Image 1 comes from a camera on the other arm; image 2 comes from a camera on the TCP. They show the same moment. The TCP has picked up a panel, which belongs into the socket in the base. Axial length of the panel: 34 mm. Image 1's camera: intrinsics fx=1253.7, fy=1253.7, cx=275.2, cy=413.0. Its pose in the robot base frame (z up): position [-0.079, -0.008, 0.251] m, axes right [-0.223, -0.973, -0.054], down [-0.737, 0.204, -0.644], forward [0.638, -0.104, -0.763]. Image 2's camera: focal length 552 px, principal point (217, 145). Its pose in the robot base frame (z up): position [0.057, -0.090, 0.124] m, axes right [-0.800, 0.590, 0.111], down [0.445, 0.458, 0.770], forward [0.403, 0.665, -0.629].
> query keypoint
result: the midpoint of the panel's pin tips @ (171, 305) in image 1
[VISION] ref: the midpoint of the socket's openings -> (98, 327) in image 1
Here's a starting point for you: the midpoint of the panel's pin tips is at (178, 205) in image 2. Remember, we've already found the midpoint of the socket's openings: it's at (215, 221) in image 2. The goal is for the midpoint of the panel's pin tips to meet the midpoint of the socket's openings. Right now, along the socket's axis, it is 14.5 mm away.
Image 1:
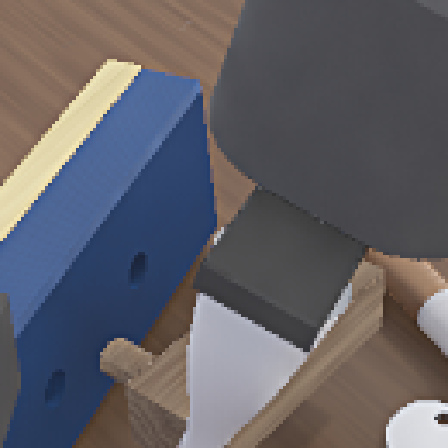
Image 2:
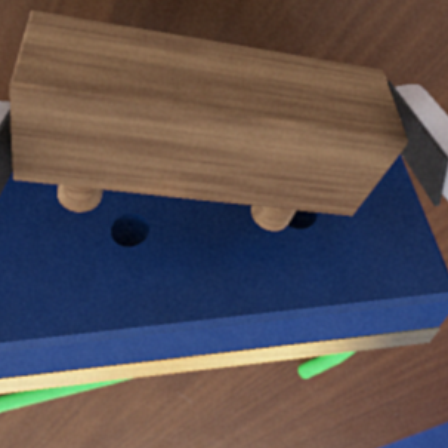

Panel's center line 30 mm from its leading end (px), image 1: (284, 366)
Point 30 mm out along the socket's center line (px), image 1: (225, 363)
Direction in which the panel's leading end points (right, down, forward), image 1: [-0.79, -0.45, 0.42]
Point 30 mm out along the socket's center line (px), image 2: (213, 132)
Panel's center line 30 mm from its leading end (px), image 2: (215, 96)
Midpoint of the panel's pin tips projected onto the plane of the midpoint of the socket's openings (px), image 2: (182, 242)
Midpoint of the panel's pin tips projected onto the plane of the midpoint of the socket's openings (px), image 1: (111, 289)
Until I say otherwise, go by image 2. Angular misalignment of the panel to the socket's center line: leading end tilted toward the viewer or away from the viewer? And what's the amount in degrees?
Toward, 1 degree
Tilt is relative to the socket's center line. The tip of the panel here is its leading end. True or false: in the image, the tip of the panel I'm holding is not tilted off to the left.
False
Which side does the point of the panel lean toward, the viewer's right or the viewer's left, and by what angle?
The viewer's left, 15°
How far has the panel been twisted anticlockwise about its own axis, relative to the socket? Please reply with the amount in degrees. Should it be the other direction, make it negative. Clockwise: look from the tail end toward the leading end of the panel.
-4
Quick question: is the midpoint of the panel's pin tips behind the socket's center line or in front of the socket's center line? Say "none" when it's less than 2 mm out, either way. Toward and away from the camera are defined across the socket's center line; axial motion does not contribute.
In front
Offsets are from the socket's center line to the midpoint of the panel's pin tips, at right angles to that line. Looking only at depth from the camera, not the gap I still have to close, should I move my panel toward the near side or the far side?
Toward the far side.
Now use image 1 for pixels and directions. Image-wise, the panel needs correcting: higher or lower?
Lower
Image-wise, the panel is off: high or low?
High
